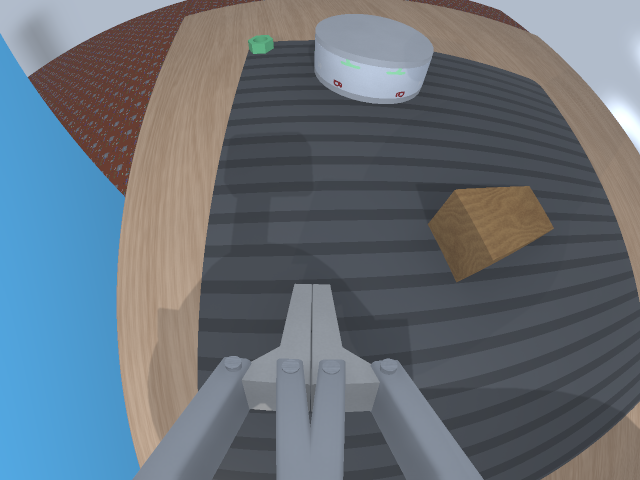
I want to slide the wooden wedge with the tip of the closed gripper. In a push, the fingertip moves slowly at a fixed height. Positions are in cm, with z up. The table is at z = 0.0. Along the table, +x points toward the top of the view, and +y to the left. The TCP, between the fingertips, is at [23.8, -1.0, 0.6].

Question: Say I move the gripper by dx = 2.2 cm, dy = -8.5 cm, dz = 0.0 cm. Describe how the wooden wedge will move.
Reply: It slides, and turns counterclockwise by about 10° (seen from above).

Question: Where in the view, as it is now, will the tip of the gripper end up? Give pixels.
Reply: [482, 248]

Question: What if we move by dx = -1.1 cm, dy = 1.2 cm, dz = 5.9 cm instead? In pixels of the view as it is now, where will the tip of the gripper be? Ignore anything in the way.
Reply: [251, 294]
